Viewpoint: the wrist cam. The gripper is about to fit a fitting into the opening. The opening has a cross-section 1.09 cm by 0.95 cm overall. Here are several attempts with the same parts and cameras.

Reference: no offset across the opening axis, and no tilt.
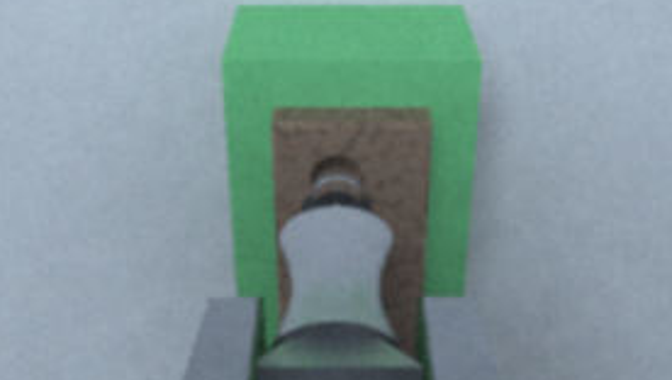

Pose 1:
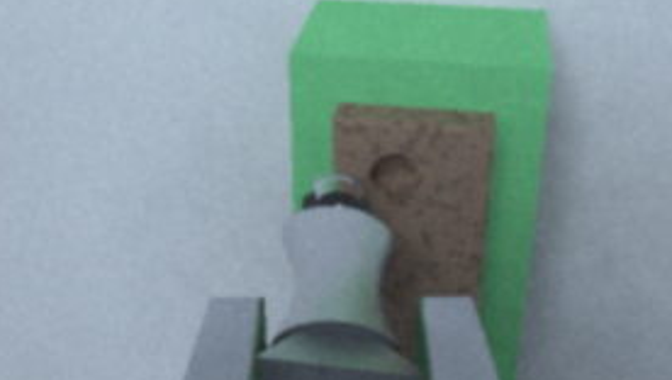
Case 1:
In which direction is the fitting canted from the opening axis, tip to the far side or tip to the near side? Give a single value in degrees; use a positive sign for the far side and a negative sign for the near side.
2
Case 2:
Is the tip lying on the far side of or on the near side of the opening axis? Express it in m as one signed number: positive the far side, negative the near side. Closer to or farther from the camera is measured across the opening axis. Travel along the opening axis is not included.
0.0028
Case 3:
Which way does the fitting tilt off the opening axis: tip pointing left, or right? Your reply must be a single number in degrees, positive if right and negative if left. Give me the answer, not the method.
-9
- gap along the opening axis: 0.0039 m

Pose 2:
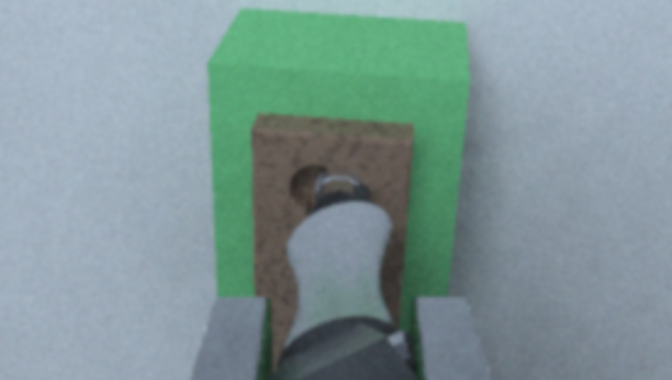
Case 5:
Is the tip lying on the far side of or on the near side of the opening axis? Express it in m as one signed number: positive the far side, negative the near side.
-0.0018
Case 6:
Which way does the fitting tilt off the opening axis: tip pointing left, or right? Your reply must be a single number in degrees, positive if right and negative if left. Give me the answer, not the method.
-6
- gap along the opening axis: 0.0006 m
